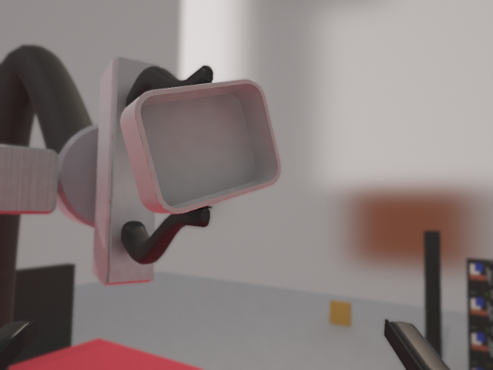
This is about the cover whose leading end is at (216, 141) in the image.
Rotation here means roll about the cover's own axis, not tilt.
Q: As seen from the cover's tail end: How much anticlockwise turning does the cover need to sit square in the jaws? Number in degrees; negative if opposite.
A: 17

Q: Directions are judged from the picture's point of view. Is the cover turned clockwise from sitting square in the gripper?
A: No
